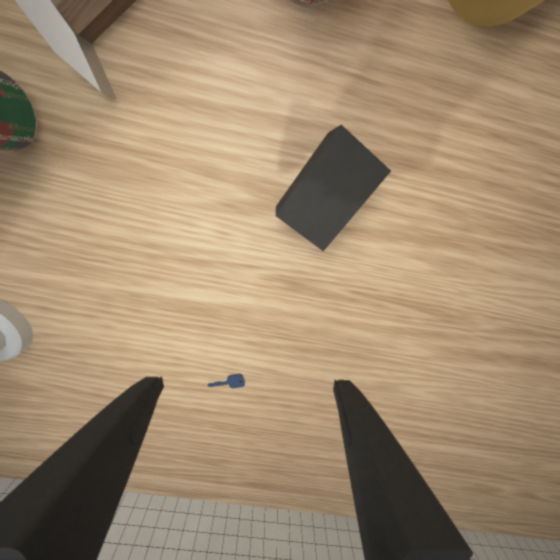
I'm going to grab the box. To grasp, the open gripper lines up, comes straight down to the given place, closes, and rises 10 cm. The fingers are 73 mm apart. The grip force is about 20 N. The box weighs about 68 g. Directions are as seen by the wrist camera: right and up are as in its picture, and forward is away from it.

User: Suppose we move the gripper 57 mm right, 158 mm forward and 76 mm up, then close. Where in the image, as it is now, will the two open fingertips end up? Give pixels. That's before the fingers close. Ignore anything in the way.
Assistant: (286, 249) and (355, 251)

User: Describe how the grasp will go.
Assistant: It slips out as the fingers close.

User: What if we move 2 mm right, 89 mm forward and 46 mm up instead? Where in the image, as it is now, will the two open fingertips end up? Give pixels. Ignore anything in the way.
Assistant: (218, 276) and (312, 278)

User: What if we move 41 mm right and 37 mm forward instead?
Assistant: (264, 355) and (391, 358)
